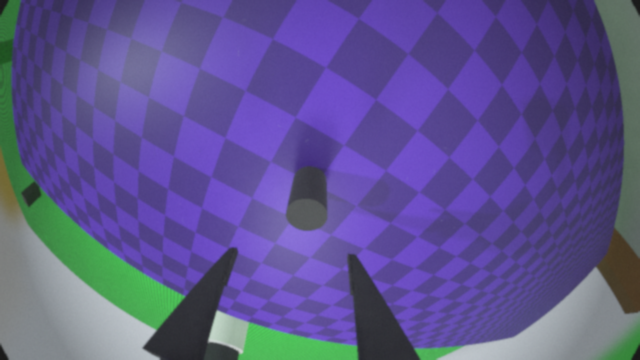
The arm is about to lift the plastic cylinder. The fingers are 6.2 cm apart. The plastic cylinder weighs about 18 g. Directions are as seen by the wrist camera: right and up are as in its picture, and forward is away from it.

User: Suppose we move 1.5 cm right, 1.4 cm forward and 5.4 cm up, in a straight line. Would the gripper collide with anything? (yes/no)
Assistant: no
